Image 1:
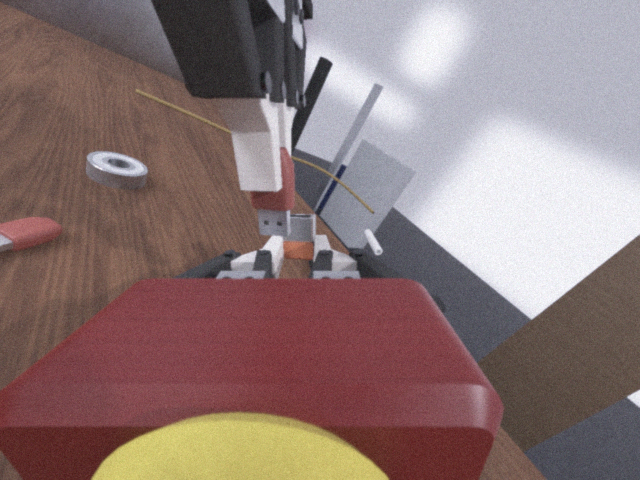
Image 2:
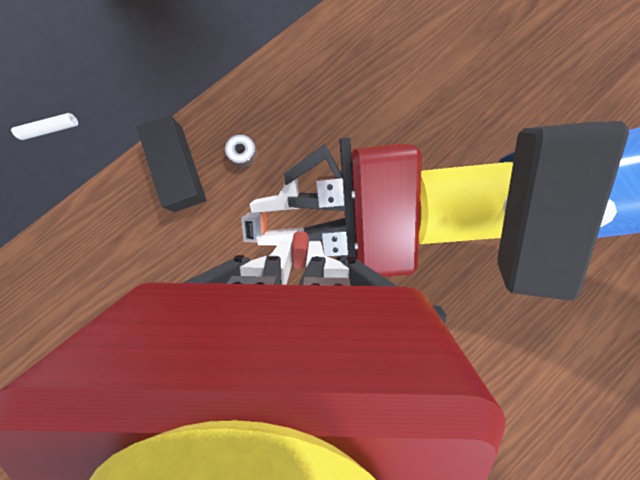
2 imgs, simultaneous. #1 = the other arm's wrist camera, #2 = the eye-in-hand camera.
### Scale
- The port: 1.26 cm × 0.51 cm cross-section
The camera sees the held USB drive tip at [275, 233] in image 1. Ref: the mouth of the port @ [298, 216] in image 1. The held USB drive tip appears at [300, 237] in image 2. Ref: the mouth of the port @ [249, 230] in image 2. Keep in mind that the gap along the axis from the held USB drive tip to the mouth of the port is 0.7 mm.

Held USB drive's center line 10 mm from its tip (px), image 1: [273, 211]
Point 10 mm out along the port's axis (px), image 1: [298, 197]
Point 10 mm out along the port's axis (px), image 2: [243, 235]
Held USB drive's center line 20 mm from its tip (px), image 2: [300, 249]
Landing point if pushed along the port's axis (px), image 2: [300, 237]
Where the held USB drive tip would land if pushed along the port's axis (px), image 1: [275, 235]
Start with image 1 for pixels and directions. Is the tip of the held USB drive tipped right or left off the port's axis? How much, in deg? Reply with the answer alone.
0°
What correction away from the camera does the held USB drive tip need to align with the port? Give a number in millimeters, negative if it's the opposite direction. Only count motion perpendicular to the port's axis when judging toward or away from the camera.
32.1
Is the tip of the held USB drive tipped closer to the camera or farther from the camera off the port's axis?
Farther
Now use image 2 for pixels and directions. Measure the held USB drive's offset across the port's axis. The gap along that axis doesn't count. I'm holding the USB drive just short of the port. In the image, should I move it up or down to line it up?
up
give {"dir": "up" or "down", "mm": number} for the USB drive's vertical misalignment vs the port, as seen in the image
{"dir": "down", "mm": 3.8}
